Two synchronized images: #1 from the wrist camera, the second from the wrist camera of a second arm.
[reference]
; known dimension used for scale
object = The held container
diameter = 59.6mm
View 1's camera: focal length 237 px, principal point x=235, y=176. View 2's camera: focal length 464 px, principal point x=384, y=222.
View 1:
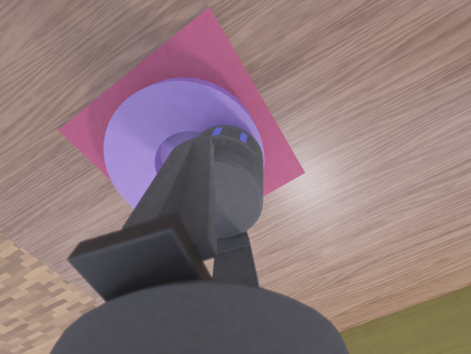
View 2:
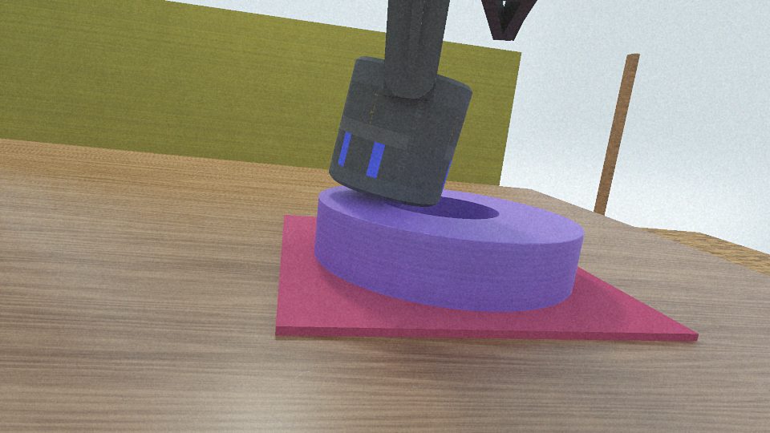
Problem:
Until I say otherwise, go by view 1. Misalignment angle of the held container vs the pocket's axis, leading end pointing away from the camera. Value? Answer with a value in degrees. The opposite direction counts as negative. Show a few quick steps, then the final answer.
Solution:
If it were straight, the held container would be seen about 23° from end-on
It's seen about 27° from end-on
Its rear end leans 27 - 23 = 4° farther from the camera, so its leading end points closer to the camera
Answer: -4
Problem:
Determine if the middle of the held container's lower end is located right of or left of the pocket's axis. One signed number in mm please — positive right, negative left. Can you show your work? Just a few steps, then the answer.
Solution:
Leading end at x=226, y=159, pocket at x=192, y=166
Gap along the axis ≈ 4.5 mm
Pushed straight in, it lands at x=226, y=157
Its miss has a component of 32.9 px right
Scale that way ≈ 1.21 px/mm
Offset = 32.9 / 1.21 = 27.2 mm
Answer: +27.2
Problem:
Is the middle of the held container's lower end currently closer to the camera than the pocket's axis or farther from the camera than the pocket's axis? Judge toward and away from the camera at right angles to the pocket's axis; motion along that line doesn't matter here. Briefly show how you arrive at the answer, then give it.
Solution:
View 1: leading end at x=226, y=159, pocket at x=192, y=166
View 2: leading end at x=383, y=189, pocket at x=439, y=205
Let g be the gap along the axis, d the offset away from view 1's camera, and s the offset to the right in view 1
s ≈ 27.3 mm
In view 1 it looks -12.8 mm out along the axis: 0.44 g + 0.89 d - 0.14 s = -12.8
In view 2 it looks 4.3 mm out along the axis: 0.99 g + 0.15 d + 0.07 s = 4.3
Solving: g = 4.3 mm, d = -12.2 mm
Answer: closer
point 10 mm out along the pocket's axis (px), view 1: x=190, y=172
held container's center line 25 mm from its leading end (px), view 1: x=221, y=174
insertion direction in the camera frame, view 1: [-0.05, -0.46, 0.89]
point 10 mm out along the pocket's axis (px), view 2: x=441, y=186
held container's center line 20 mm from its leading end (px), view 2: x=393, y=152
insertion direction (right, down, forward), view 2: [-0.11, 0.97, 0.22]
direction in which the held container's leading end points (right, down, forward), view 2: [-0.26, 0.94, 0.24]
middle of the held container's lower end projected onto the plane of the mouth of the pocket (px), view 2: x=382, y=197
